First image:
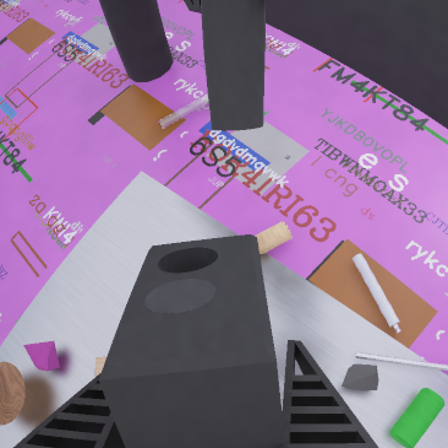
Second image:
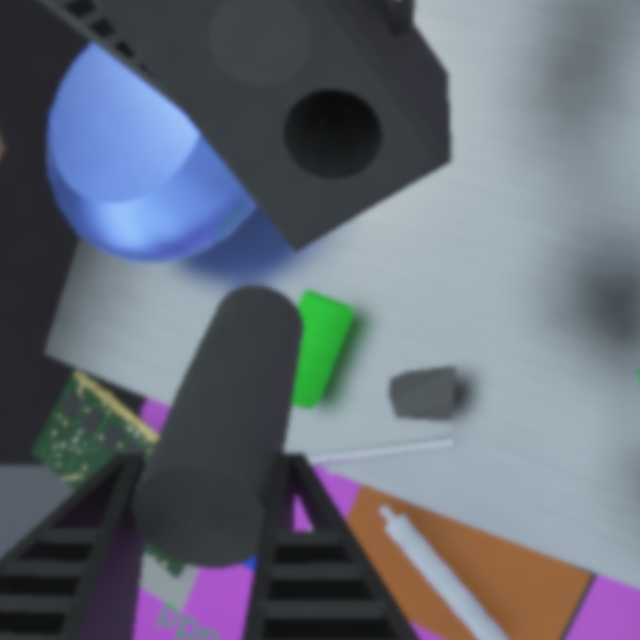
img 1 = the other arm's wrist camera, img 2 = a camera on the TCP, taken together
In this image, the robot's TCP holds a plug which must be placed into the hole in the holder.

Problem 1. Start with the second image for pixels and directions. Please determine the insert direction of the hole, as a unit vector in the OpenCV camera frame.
[0.02, -0.59, 0.81]
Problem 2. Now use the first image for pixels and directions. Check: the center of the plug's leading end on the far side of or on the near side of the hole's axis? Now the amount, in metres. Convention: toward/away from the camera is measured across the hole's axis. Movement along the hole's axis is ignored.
0.0069 m to the far side
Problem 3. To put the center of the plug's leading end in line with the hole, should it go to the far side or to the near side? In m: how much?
0.0069 m to the near side
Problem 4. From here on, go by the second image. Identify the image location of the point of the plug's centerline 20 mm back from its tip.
[229, 419]
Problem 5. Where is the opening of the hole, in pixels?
[332, 134]
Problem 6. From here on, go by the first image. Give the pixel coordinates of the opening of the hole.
[187, 259]
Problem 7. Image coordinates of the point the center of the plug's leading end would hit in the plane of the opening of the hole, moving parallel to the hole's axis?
[247, 240]
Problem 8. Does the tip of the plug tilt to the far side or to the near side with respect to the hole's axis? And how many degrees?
1° to the far side
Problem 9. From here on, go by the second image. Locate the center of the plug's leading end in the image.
[259, 323]
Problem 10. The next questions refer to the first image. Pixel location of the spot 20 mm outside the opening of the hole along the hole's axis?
[175, 176]
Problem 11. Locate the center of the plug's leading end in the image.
[237, 127]
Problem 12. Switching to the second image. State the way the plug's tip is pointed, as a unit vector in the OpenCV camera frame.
[0.05, -0.59, 0.81]
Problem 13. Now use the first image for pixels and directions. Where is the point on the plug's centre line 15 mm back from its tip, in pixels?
[234, 63]
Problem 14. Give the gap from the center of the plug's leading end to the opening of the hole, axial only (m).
0.0286
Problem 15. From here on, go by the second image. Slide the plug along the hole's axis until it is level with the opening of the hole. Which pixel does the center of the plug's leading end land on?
[285, 222]
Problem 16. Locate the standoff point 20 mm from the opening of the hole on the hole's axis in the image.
[319, 194]
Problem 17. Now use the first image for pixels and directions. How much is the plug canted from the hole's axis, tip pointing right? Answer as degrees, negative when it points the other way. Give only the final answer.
-2
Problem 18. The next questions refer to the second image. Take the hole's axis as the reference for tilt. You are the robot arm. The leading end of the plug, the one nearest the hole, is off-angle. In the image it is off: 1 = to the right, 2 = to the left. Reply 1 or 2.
1
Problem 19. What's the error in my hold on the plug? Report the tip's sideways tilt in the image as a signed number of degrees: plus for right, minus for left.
2°
